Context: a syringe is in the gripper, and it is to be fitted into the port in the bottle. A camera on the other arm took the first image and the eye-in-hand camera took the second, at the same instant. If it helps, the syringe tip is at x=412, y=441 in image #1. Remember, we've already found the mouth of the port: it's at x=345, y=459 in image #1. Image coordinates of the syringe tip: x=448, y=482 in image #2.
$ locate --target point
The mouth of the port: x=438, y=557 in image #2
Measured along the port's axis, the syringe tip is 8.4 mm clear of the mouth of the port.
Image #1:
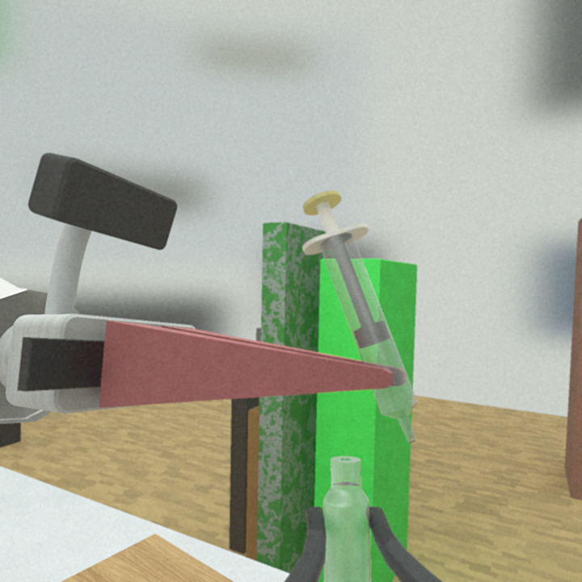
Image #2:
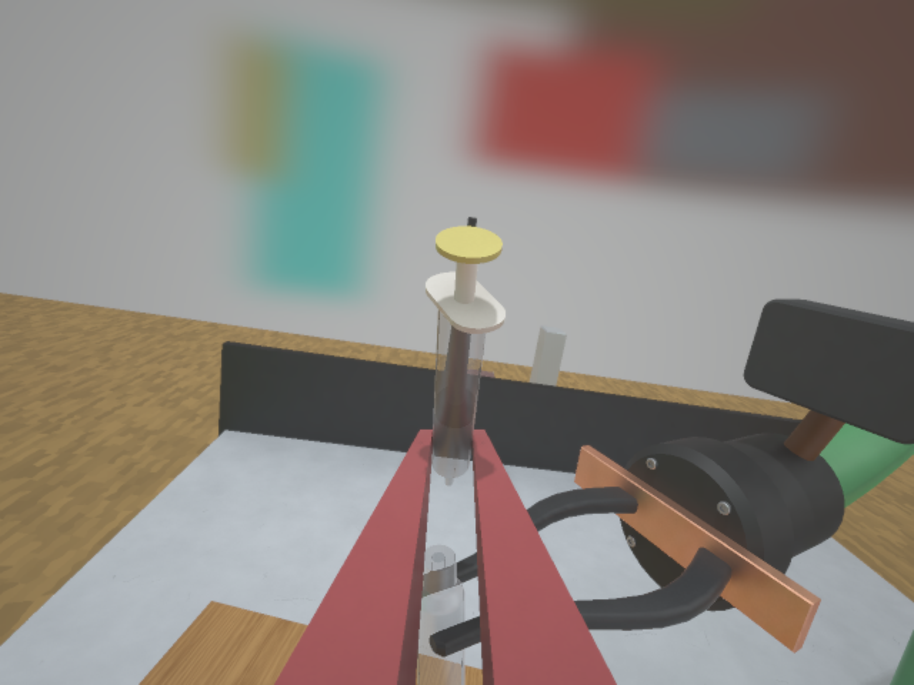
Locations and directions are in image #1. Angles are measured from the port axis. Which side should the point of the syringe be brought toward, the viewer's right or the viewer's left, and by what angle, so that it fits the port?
The viewer's left, 19°
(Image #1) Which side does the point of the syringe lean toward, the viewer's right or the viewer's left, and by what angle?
The viewer's right, 19°
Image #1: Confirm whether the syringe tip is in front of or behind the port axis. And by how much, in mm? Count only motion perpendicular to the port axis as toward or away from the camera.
In front, 10.5 mm
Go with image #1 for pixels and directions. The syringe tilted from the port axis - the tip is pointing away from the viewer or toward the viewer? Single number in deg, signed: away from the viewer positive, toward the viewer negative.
-3
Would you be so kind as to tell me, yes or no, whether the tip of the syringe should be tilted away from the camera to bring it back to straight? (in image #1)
Yes
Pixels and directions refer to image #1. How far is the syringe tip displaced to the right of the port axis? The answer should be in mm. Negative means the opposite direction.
22.3
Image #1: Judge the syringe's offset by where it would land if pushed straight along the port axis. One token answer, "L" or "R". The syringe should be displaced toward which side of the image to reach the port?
L
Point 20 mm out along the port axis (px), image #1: x=344, y=401
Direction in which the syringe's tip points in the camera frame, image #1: [0.31, 0.92, -0.23]
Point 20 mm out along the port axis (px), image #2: x=437, y=501
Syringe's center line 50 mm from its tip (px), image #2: x=458, y=372
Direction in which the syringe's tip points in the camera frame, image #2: [-0.06, 0.78, 0.63]
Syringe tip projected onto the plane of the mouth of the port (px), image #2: x=449, y=502
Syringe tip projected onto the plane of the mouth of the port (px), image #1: x=413, y=469
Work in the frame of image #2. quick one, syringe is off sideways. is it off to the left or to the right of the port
to the right
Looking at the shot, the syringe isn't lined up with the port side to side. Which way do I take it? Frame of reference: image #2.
Left
